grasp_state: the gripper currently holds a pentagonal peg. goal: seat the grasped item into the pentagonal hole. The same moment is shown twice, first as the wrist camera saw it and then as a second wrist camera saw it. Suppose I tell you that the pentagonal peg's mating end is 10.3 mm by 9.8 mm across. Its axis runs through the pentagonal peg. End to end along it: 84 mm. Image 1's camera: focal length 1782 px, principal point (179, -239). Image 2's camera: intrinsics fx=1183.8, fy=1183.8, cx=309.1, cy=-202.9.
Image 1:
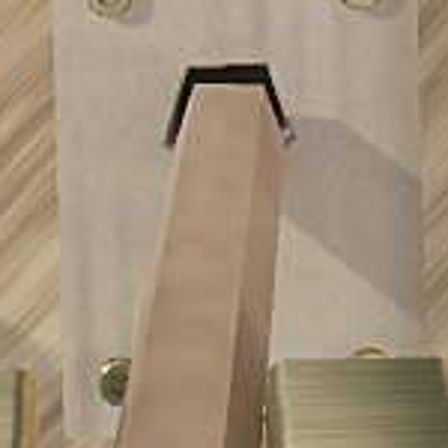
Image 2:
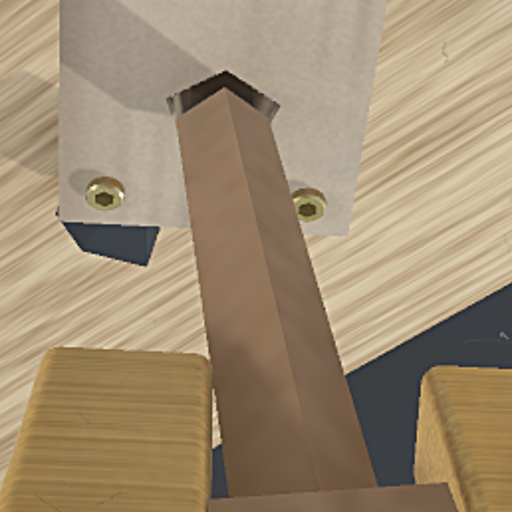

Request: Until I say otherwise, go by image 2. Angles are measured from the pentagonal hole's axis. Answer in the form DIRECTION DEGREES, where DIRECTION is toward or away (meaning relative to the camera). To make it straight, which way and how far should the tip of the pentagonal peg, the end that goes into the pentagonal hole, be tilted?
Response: toward 15

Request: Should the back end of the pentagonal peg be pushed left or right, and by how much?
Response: Left, 8°

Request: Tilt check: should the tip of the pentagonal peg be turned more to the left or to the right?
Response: right

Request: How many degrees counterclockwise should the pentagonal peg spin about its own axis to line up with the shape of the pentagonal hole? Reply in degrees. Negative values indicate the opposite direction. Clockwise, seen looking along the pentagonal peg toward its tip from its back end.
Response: 0
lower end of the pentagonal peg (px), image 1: (230, 126)
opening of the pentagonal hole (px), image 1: (228, 121)
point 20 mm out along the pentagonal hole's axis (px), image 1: (240, 172)
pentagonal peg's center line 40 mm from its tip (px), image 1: (192, 392)
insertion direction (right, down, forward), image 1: [-0.02, -0.01, 1.00]
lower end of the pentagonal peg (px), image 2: (221, 132)
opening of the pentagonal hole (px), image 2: (222, 115)
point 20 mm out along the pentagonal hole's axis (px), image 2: (214, 260)
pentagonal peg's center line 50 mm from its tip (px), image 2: (296, 484)
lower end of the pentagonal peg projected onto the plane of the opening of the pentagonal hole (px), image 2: (222, 115)
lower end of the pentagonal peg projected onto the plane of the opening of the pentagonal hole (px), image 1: (228, 120)

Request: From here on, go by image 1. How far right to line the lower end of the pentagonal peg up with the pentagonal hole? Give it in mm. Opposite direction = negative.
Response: 0.0
